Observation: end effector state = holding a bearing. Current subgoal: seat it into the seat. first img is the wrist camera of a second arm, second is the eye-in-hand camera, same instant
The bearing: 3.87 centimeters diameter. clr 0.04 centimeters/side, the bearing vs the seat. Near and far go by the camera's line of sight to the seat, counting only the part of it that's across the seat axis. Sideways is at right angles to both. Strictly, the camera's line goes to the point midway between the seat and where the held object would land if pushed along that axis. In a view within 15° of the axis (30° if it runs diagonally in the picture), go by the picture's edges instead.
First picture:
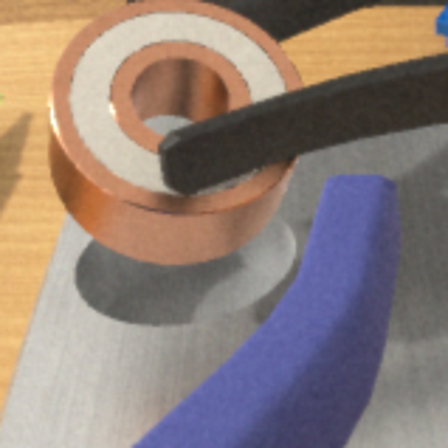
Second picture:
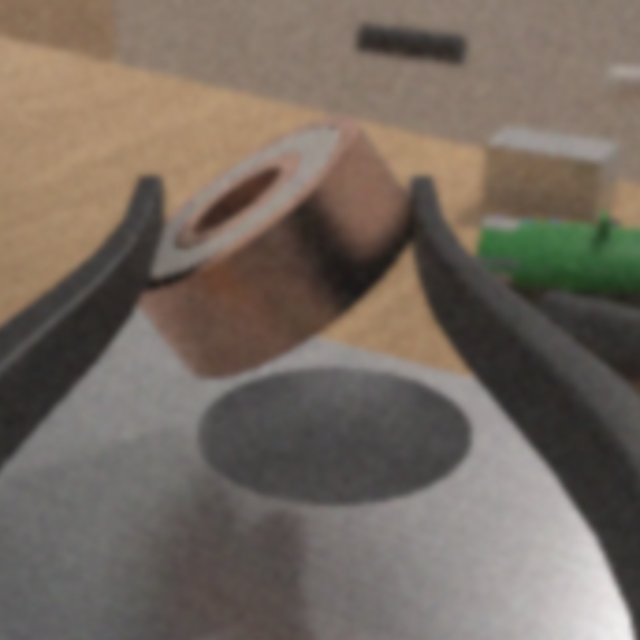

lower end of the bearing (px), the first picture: [169, 153]
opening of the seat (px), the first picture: [184, 256]
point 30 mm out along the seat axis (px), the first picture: [157, 97]
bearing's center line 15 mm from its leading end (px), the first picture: [181, 98]
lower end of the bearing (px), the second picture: [300, 285]
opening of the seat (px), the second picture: [334, 430]
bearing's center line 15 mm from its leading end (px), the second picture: [237, 200]
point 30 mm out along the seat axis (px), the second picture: [336, 237]
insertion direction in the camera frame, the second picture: [0.00, 0.97, 0.24]
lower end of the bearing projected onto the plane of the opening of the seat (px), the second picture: [300, 425]
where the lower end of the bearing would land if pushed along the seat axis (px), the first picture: [190, 271]
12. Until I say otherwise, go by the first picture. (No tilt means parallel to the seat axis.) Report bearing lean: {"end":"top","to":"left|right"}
{"end":"top","to":"right"}
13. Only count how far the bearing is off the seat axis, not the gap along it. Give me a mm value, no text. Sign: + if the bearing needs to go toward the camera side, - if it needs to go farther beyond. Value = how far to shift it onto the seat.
-5.0
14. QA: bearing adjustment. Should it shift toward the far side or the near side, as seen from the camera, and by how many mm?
Far side, 5.0 mm
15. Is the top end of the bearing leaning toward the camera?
Yes
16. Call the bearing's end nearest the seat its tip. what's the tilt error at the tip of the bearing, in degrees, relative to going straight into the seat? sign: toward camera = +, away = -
-32°
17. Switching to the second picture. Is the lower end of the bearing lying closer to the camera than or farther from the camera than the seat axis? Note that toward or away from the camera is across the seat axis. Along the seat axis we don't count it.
farther
